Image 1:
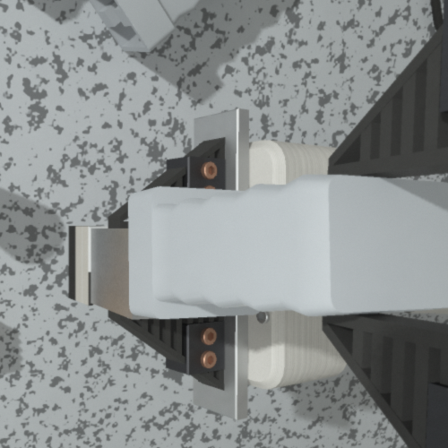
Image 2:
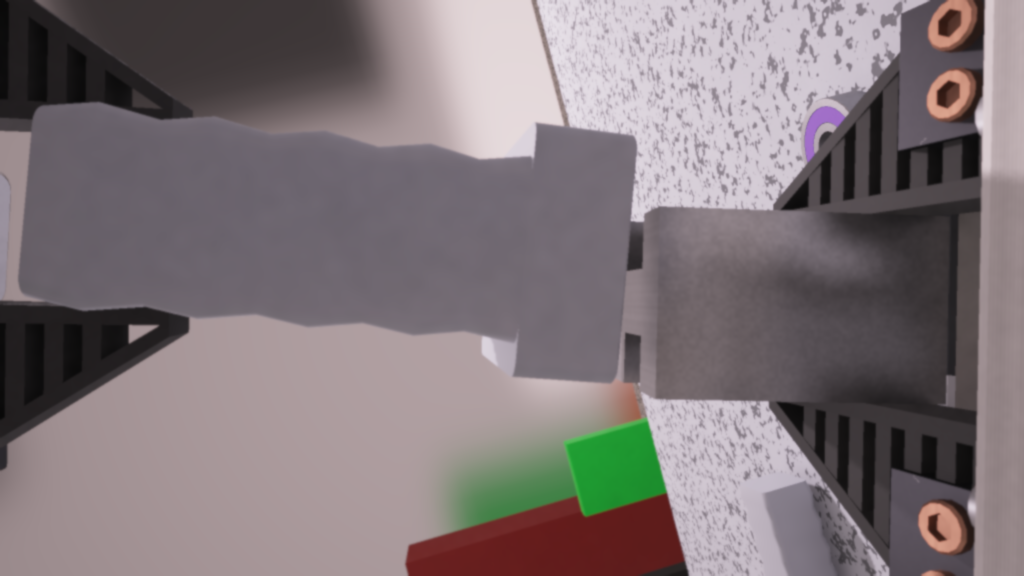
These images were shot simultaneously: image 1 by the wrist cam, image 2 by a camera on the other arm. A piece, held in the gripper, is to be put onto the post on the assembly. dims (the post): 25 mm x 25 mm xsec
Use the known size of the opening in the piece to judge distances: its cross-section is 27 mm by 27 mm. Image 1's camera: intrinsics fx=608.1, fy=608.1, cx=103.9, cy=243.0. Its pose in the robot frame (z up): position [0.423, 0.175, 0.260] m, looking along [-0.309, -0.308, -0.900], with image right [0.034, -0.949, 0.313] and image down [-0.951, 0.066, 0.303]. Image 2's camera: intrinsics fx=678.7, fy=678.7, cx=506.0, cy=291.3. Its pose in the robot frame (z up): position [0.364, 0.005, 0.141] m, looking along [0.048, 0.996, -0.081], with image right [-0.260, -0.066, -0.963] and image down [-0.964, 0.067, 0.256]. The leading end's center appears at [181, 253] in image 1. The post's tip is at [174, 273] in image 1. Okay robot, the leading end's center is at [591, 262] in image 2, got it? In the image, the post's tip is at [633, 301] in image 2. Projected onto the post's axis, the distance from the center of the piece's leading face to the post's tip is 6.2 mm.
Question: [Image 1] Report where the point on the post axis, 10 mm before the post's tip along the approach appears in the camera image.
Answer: [189, 275]
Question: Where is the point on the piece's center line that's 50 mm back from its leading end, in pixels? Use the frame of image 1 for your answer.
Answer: [314, 247]
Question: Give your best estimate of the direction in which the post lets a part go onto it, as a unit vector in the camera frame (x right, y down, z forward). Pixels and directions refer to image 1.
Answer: [-0.31, -0.02, 0.95]
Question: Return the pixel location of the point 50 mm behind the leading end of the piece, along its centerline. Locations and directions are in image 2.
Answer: [238, 227]
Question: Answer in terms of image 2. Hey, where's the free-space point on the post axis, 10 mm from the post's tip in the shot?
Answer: [566, 300]
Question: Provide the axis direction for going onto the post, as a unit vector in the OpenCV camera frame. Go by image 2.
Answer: [1.00, 0.03, 0.06]
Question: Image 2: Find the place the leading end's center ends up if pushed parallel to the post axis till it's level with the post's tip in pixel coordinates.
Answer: [633, 264]
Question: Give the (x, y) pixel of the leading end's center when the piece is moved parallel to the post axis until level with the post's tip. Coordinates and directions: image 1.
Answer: [172, 253]
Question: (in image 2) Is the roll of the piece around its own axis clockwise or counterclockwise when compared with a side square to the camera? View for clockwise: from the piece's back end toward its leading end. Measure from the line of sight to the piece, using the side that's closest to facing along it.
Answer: Counterclockwise
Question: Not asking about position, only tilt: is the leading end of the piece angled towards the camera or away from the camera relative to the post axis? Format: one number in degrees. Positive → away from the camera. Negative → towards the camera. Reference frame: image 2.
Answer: +6
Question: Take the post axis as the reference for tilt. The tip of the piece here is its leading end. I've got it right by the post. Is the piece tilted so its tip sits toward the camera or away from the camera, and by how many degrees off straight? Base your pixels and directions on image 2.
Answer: Tip away from the camera, 6°
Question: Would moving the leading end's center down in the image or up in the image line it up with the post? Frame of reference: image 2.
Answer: Down
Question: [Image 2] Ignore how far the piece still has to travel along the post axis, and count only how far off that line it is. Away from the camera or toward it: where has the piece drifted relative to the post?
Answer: Away from it
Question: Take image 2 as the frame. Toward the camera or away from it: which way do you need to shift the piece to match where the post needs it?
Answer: Toward
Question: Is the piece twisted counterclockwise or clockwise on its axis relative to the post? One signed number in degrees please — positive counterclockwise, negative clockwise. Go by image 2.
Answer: -1
